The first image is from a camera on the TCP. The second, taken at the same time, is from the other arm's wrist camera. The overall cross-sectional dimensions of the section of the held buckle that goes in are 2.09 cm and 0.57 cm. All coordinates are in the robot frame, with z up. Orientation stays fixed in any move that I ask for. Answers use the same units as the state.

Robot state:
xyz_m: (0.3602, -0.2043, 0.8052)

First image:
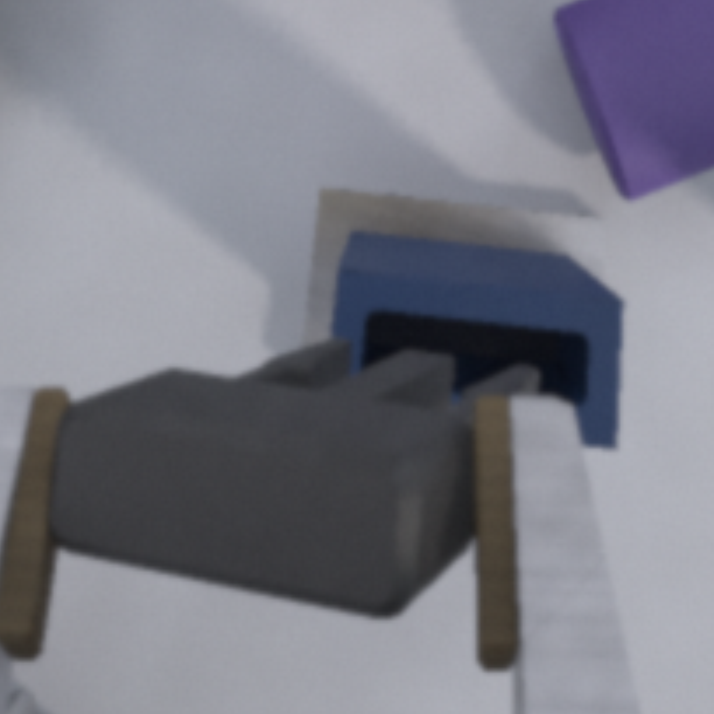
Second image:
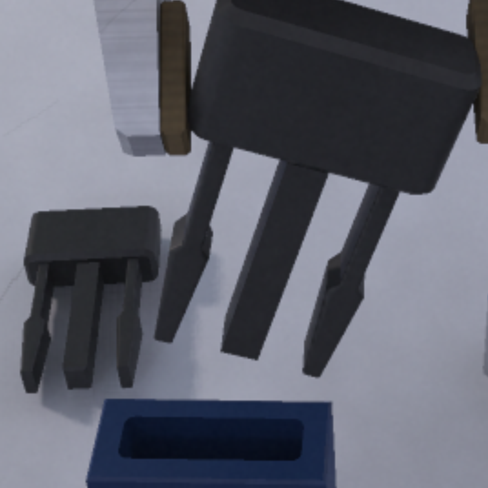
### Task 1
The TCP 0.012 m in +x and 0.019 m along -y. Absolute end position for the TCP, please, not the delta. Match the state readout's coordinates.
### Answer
(0.3722, -0.2233, 0.8052)
